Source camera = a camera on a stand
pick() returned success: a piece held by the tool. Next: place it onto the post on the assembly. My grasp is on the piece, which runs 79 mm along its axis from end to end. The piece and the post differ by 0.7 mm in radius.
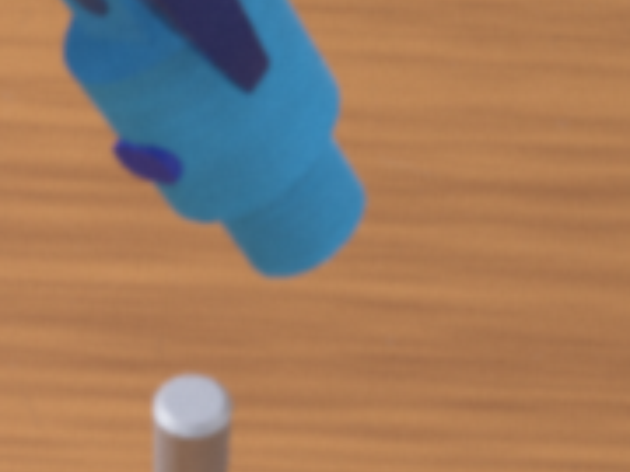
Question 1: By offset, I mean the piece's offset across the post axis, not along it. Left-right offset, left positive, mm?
-21.1 mm
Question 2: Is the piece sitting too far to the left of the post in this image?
No
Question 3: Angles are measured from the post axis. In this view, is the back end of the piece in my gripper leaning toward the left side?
Yes
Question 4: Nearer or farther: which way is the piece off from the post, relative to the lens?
Farther
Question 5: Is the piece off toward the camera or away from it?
away
